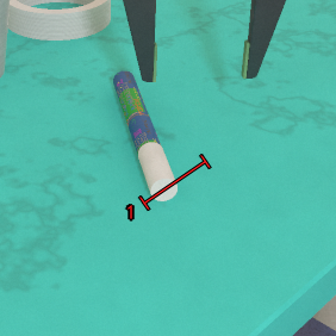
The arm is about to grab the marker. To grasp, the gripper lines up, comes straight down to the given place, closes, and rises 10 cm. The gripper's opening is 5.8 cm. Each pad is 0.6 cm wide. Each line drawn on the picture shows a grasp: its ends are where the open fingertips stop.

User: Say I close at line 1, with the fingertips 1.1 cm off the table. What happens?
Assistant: It slips out as the fingers close.
